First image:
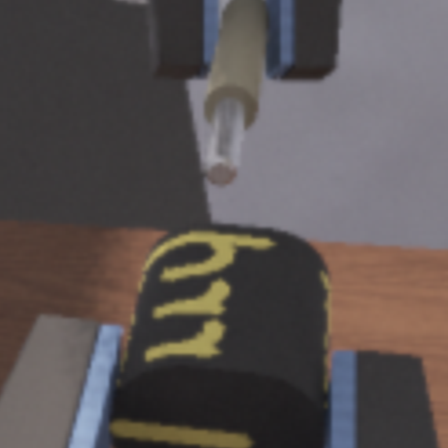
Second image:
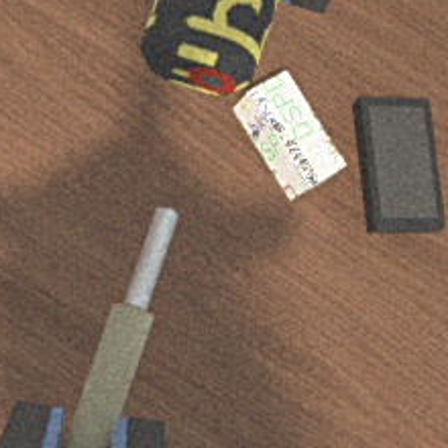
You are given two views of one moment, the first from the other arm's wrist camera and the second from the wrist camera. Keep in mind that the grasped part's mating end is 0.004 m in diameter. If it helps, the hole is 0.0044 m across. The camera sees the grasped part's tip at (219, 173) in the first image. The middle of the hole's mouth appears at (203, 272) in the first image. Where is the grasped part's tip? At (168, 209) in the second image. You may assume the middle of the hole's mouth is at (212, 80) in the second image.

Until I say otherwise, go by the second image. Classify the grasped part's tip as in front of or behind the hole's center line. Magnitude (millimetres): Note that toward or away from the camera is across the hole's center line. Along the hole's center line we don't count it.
0 mm

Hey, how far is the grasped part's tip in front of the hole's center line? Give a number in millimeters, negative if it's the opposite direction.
0
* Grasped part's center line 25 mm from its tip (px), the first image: (234, 87)
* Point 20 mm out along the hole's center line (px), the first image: (218, 184)
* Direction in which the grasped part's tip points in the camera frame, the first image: [-0.13, 0.53, -0.84]
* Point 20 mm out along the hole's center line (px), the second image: (174, 191)
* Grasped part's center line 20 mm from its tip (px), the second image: (129, 321)
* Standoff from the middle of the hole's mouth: 23 mm
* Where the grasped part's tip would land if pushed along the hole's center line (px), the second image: (212, 81)
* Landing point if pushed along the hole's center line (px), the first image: (202, 273)
